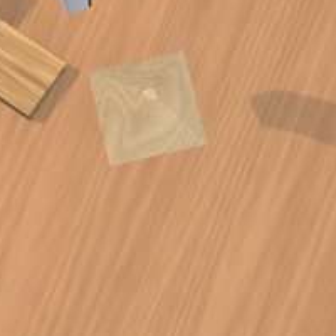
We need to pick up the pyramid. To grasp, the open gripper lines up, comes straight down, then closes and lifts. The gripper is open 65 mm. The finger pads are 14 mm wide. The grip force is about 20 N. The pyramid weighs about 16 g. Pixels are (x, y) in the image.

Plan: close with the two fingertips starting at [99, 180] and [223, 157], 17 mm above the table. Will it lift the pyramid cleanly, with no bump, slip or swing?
No
